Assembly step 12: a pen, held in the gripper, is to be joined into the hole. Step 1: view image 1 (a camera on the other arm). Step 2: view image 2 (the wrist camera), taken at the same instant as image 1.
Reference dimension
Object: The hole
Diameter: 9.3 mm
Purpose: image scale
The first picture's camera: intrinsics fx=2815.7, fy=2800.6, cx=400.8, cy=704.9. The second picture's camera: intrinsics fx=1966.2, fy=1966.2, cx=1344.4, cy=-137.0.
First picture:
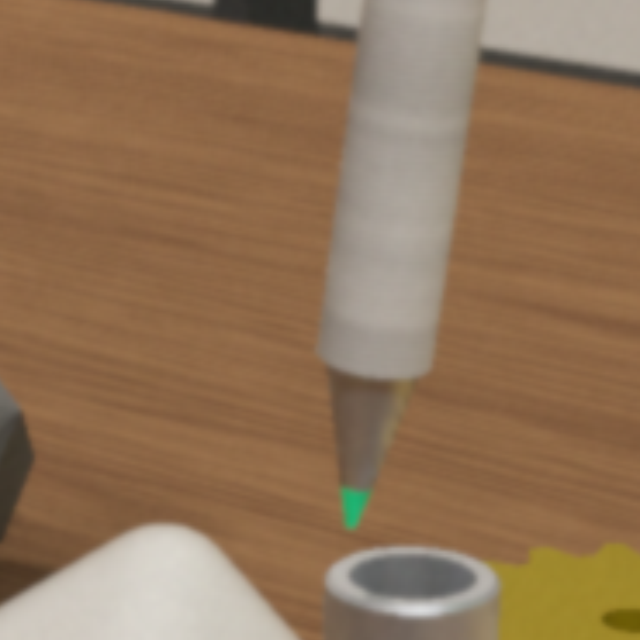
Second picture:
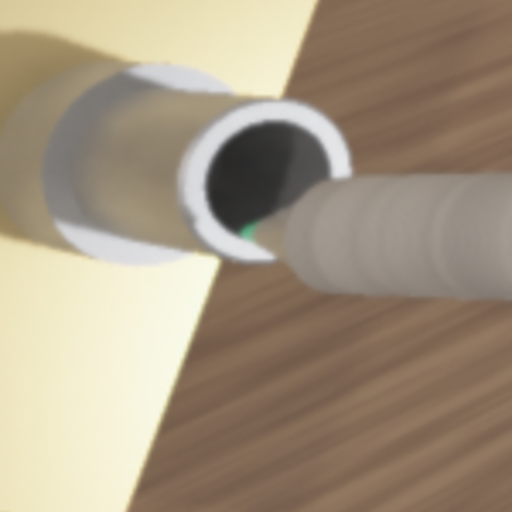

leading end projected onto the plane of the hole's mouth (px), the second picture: [226, 230]
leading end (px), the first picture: [350, 526]
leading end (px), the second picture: [246, 233]

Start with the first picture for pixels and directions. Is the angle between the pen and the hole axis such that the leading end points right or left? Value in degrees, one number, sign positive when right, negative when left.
-6

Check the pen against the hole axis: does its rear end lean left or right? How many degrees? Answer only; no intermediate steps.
right, 6 degrees
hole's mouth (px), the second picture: [269, 180]
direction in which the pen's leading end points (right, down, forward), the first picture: [-0.14, 0.89, 0.43]

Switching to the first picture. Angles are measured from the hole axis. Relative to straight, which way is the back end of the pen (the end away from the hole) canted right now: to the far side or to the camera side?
Camera side

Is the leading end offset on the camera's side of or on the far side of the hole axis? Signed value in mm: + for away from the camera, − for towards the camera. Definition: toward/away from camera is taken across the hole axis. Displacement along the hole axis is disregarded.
0
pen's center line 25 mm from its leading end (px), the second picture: [444, 235]
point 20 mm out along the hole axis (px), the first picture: [421, 306]
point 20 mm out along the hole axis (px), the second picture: [395, 197]

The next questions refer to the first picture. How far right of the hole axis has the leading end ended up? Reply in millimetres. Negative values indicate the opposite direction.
-5

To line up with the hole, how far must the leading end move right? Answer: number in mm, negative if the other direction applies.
5
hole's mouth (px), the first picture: [412, 576]
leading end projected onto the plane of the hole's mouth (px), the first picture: [349, 572]
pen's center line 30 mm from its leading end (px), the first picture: [408, 114]
